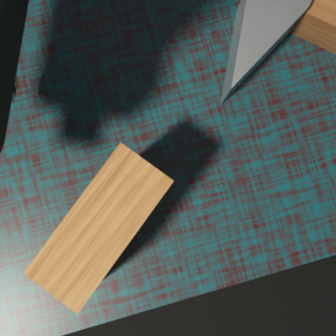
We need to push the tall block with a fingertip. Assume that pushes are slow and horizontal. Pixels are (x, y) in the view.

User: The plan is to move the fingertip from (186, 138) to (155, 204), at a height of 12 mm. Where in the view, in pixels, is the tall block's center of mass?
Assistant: (108, 223)

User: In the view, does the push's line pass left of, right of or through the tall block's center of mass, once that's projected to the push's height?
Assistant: Right of it

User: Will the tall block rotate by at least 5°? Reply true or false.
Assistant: true
